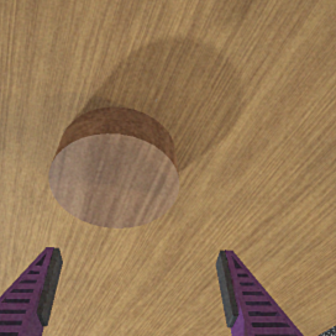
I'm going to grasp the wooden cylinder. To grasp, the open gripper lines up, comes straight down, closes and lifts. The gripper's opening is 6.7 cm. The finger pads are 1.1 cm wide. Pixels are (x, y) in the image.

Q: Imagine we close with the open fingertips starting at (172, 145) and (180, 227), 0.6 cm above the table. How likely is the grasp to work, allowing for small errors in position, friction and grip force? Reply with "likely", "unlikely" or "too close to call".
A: unlikely
